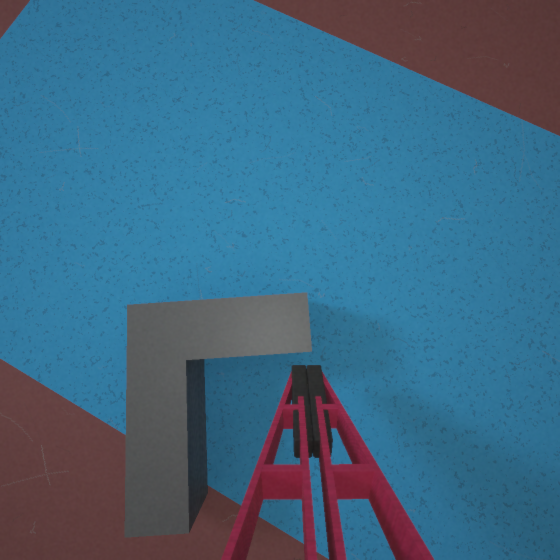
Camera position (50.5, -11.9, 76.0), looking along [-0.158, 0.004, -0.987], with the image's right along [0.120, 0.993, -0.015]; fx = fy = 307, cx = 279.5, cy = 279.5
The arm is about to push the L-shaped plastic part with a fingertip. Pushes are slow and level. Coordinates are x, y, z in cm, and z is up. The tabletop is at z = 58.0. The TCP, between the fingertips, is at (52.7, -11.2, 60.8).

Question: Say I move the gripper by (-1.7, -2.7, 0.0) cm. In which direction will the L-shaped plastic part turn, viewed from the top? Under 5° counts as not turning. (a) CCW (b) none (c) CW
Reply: a
